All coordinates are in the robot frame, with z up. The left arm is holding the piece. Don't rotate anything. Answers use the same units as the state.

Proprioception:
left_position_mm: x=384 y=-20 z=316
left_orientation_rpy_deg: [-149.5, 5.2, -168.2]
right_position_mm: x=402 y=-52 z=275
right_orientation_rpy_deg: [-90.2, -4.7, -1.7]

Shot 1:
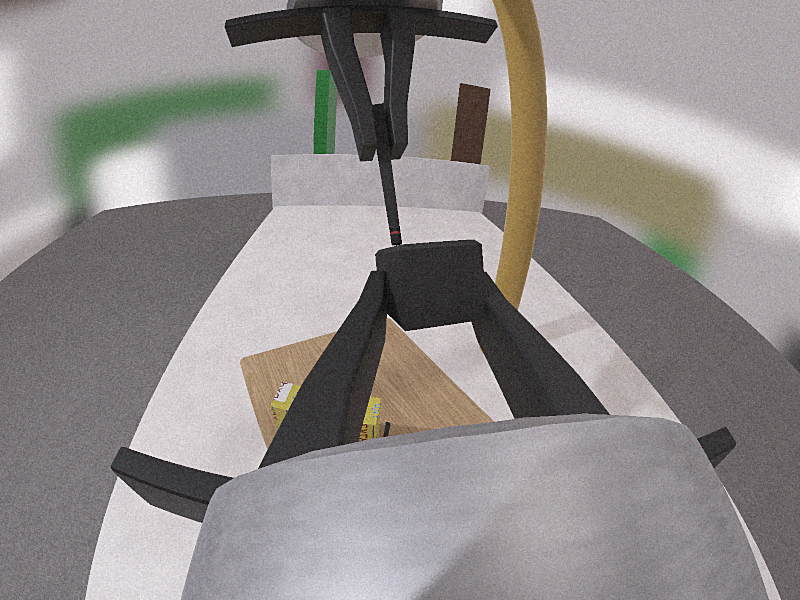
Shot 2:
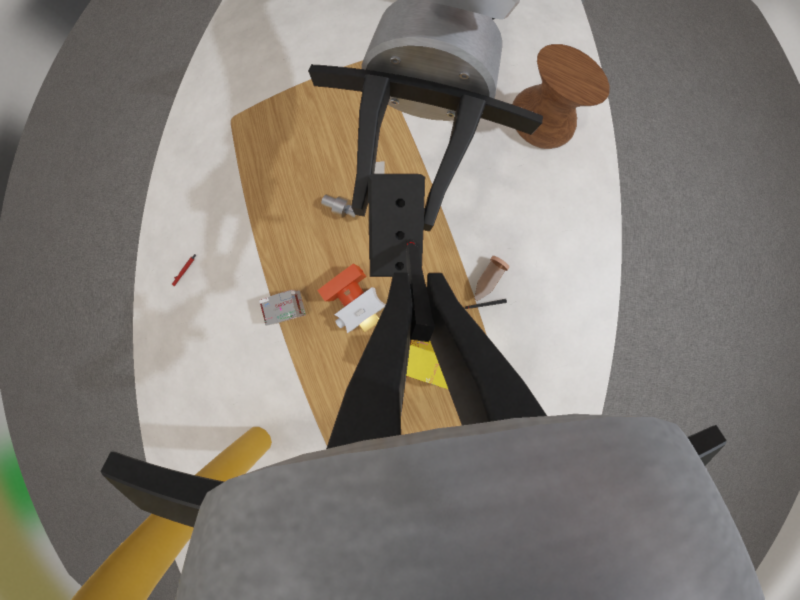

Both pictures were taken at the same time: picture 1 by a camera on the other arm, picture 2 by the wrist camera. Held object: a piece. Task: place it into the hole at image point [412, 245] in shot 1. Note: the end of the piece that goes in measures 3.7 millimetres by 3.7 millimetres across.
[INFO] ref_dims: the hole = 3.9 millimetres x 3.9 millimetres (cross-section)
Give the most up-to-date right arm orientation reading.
[-90.2, -4.7, -1.7]
